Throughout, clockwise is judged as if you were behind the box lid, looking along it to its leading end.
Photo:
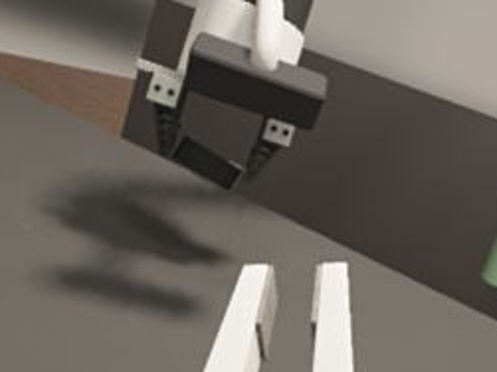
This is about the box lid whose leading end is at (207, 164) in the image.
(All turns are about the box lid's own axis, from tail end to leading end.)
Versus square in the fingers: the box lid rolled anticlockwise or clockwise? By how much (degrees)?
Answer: Anticlockwise, 15°
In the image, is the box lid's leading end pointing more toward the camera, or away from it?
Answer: Toward
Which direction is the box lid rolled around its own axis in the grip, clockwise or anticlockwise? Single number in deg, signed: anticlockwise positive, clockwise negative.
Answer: 15
